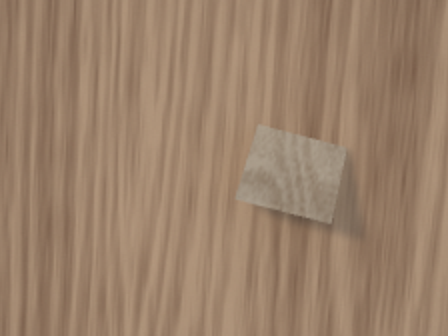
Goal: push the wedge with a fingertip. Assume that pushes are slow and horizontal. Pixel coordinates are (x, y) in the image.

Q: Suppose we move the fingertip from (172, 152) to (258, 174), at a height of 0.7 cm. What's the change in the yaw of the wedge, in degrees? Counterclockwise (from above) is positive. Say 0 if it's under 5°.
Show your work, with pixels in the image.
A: In the image, it goes mostly right.
The center of mass is at (290, 182).
The push's line passes through the center of mass.
Pushing right, through the center of mass, slides it with almost no turn.
Answer: 0
